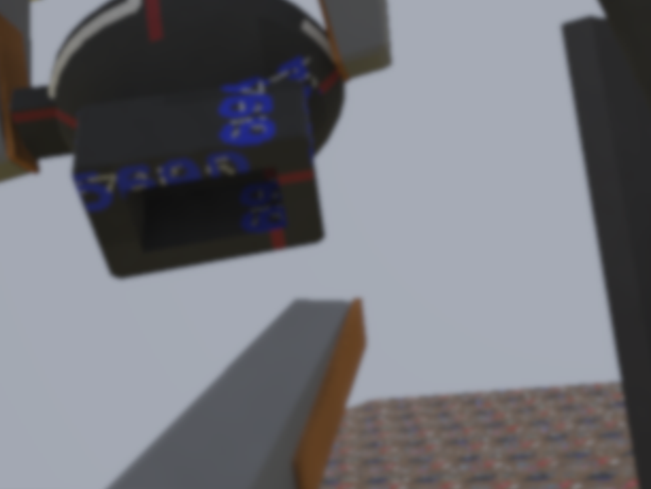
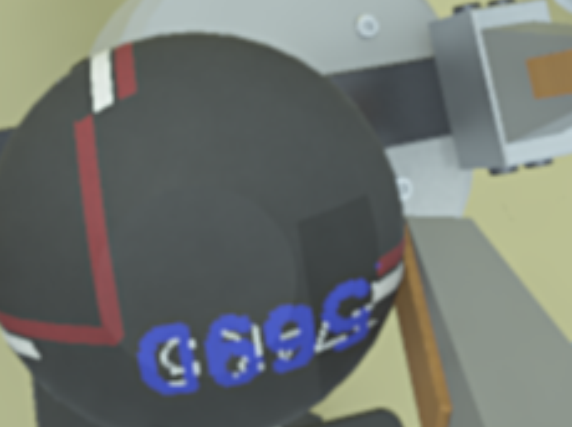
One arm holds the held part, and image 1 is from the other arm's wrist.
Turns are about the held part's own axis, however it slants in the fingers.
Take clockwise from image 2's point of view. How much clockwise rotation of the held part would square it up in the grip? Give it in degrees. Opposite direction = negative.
11

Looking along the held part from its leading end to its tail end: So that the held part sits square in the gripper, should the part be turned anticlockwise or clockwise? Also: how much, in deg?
11° anticlockwise

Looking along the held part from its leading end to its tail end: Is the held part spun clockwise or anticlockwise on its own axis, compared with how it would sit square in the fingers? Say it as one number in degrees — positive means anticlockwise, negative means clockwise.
-11
